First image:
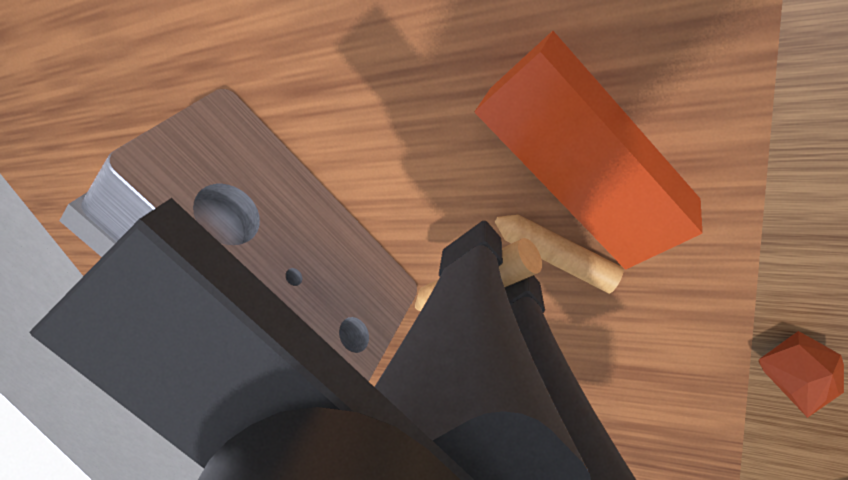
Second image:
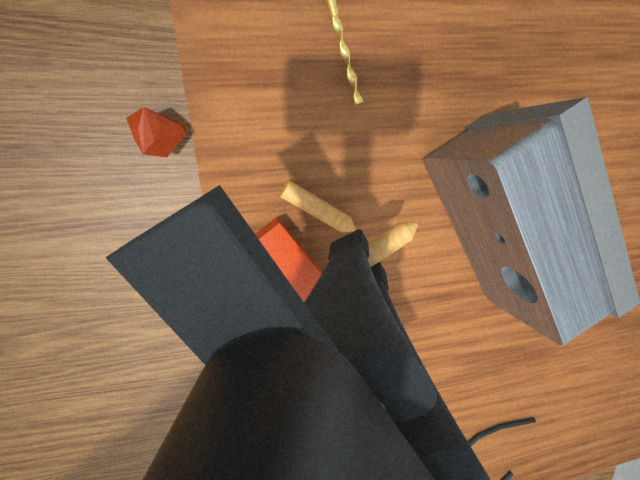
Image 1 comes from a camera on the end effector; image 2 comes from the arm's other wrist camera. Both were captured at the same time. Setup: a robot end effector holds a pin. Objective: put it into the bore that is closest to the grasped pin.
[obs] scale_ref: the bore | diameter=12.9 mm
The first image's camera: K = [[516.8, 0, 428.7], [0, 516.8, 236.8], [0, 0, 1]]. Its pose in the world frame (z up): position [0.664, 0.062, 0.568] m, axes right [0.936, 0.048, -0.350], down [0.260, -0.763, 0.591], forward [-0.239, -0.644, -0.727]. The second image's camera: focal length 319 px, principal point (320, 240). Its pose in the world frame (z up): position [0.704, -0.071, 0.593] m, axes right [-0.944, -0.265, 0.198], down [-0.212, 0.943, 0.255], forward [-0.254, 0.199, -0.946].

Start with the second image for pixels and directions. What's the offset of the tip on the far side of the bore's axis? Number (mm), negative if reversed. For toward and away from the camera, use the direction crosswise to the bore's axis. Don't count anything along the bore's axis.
1

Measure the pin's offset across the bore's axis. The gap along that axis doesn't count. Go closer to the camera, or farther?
Closer.

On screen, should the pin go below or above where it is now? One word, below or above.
below

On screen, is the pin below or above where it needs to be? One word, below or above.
above
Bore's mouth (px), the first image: (354, 334)
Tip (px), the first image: (417, 306)
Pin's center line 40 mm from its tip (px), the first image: (515, 262)
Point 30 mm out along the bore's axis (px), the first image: (409, 310)
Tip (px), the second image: (416, 224)
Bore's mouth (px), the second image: (478, 186)
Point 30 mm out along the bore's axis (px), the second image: (423, 222)
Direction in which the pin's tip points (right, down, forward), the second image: [0.84, -0.54, 0.02]
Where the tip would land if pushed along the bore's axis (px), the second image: (476, 185)
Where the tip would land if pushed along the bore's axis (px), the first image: (356, 333)
